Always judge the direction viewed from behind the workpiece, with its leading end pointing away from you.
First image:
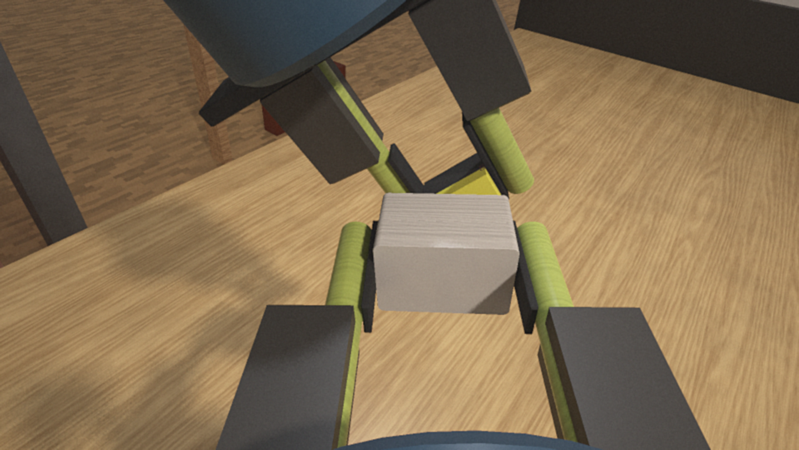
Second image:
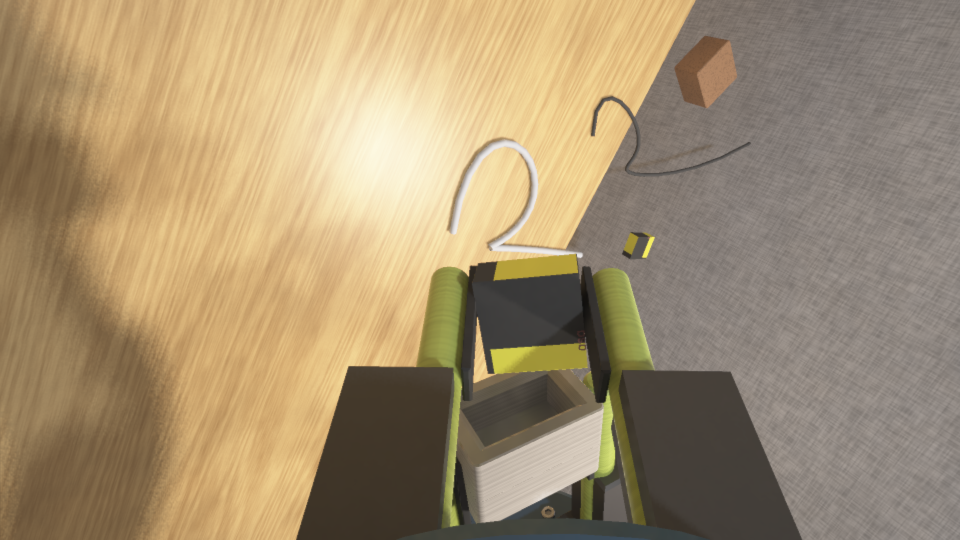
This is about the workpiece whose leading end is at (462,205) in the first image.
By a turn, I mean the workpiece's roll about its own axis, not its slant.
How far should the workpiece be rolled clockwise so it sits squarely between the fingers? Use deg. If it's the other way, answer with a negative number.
-4

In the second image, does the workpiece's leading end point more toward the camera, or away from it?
Away
